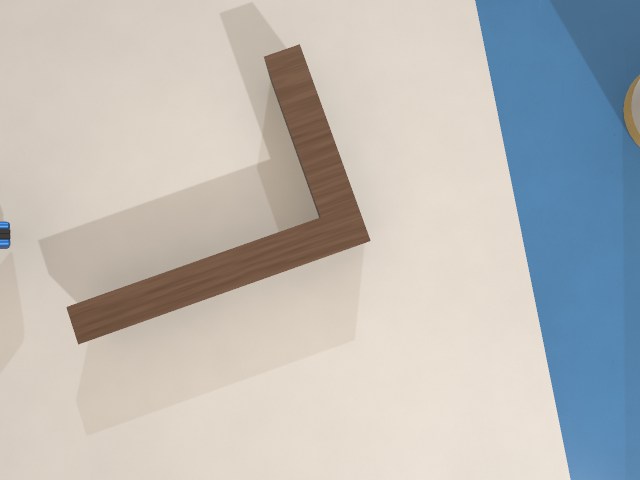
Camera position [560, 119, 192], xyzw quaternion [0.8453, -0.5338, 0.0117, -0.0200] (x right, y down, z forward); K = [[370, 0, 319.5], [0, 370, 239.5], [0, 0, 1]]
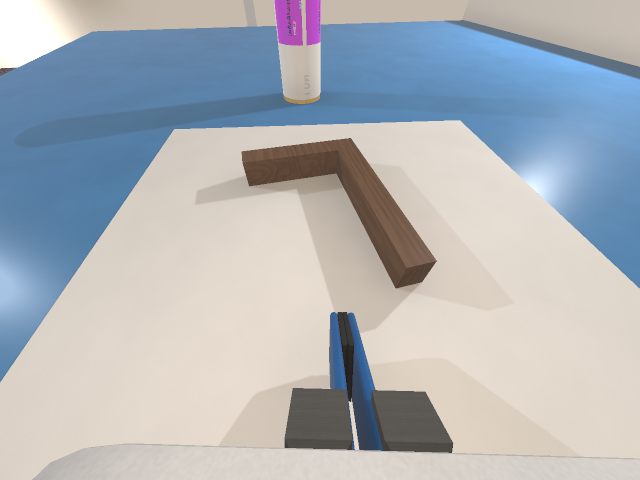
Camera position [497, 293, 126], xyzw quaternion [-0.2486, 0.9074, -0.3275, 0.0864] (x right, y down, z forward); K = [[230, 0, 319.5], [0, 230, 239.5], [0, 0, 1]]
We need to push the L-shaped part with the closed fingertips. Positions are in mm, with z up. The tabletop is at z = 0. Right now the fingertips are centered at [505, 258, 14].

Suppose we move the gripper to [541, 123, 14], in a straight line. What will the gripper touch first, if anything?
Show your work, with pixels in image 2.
Path of the gripper's tip: [341, 335] to [376, 169]
Height above the table: 14 mm to 14 mm
After 72 mm, a finger hits the L-shaped part at [373, 210].
Answer: The L-shaped part

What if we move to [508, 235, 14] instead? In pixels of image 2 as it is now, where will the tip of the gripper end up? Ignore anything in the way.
[355, 292]

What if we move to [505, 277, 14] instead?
[321, 374]
